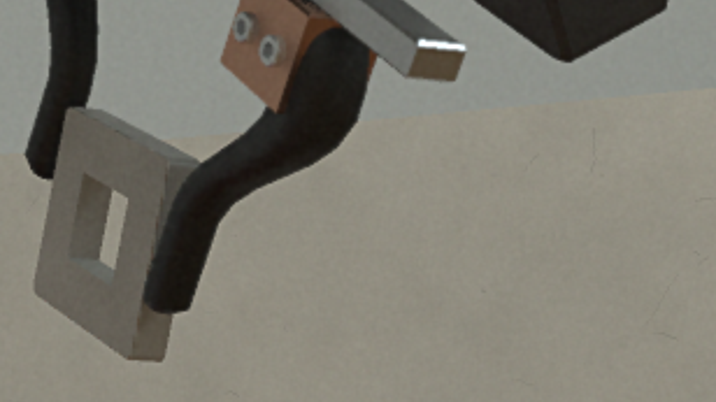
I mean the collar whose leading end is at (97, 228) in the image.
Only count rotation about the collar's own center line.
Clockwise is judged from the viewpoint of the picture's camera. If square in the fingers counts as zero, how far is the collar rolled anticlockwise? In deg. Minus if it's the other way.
13
